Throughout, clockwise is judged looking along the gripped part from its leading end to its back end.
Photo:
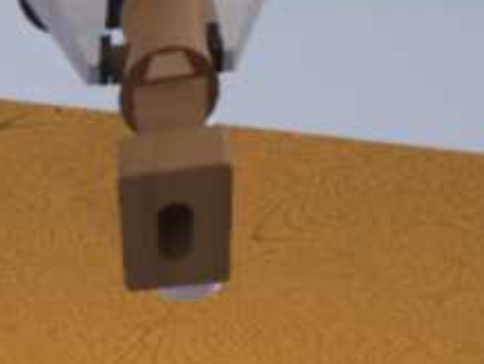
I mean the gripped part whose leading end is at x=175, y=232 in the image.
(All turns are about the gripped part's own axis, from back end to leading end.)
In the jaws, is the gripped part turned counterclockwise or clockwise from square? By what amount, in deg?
Counterclockwise, 3°
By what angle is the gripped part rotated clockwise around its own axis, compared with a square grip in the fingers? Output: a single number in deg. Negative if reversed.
-3
